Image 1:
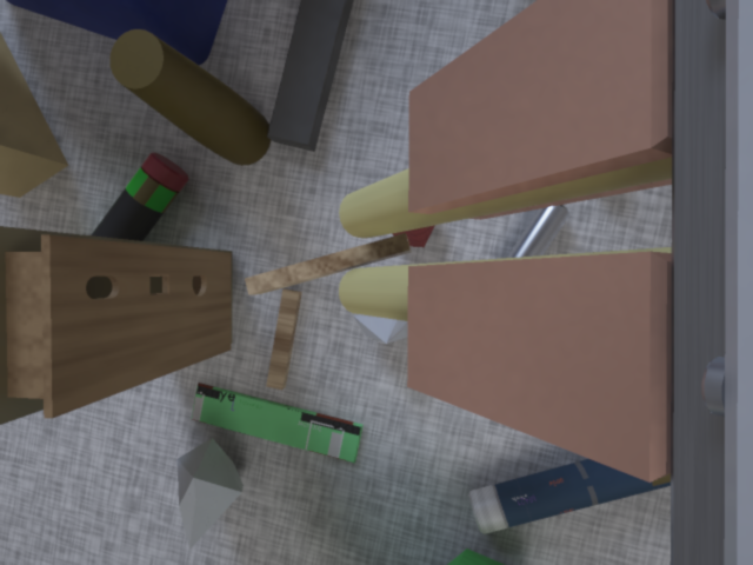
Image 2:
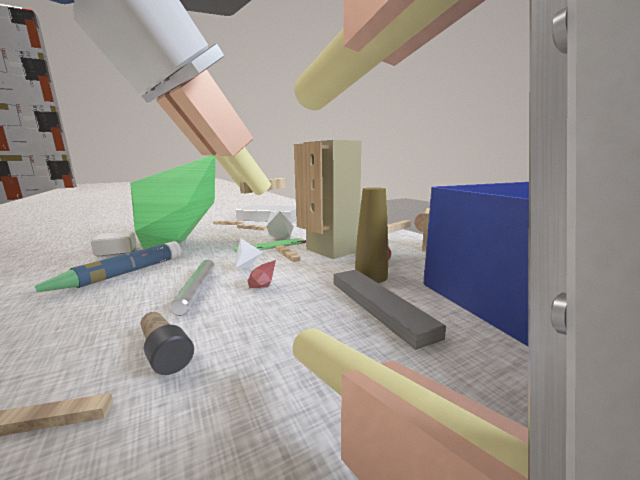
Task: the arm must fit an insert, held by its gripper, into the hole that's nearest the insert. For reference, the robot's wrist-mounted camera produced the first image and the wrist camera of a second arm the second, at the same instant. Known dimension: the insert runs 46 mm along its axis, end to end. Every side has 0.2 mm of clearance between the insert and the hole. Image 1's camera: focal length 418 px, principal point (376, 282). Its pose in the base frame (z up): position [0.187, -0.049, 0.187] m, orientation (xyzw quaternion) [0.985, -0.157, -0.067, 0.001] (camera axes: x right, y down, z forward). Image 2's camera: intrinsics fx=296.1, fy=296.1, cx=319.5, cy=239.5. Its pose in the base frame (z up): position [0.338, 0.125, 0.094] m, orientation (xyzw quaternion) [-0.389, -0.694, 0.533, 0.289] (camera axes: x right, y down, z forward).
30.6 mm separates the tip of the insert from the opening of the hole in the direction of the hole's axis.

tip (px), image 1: (252, 286)
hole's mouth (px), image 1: (159, 285)
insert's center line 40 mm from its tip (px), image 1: (389, 248)
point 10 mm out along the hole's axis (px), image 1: (191, 285)
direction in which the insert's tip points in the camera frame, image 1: [-0.96, 0.26, 0.12]
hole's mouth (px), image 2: (312, 184)
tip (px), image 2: (283, 182)
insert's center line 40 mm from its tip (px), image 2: (247, 187)
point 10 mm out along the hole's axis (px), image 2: (303, 185)
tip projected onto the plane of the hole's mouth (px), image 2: (312, 180)
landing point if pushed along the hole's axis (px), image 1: (152, 285)

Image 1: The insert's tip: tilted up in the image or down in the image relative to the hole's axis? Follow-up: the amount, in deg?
down, 15.5°

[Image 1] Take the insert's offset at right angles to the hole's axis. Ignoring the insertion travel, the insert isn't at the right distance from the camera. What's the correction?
Move it farther from the camera.

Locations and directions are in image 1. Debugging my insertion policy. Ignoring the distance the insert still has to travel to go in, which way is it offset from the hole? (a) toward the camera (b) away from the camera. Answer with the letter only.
a

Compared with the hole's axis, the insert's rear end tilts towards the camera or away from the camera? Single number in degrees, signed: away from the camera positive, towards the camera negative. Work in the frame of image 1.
0.3
